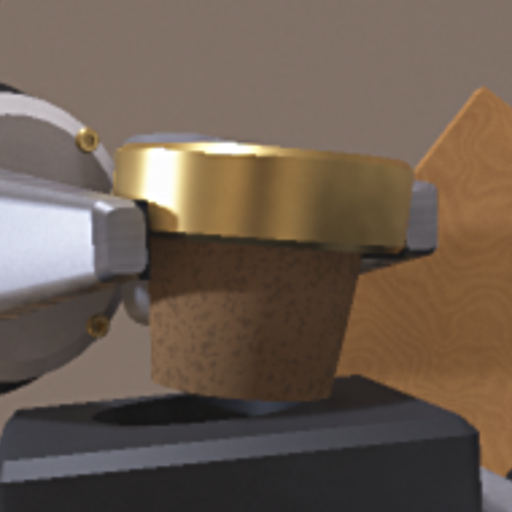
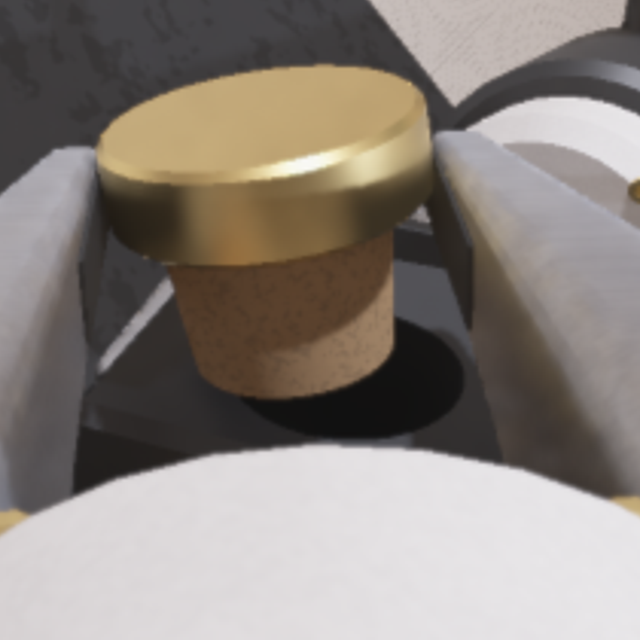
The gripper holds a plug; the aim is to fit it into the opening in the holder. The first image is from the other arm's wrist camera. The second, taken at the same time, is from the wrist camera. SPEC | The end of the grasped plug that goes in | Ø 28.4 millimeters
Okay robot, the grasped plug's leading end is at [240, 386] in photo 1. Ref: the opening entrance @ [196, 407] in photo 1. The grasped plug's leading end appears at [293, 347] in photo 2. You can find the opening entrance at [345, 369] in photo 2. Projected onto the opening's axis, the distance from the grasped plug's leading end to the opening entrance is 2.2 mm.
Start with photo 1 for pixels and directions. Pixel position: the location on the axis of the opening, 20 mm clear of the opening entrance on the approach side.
[184, 262]
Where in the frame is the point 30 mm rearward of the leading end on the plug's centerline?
[262, 165]
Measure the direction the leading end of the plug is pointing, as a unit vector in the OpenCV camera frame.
[-0.07, 0.97, 0.23]
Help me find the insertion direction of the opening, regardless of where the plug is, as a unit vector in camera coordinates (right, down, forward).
[0.10, 0.98, 0.19]
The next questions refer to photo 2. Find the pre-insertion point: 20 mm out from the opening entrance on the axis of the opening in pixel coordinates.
[347, 228]
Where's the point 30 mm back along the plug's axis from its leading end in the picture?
[258, 124]
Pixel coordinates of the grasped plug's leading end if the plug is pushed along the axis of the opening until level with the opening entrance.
[293, 362]
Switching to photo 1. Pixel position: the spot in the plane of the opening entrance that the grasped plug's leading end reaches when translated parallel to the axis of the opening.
[241, 402]
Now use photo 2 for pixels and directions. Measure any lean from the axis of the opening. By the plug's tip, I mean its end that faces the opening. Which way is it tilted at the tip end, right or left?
right
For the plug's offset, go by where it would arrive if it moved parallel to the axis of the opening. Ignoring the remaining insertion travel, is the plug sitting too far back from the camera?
Yes.
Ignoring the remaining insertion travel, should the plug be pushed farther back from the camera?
No.
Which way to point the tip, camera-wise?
Away from the camera.
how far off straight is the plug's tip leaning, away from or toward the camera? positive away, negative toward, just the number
-5.3°
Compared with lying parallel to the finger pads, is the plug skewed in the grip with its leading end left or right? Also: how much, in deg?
Right, 6.4°
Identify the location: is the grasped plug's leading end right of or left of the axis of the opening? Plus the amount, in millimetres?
Left, 6.5 mm
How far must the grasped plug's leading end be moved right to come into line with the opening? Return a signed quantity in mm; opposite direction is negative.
6.5
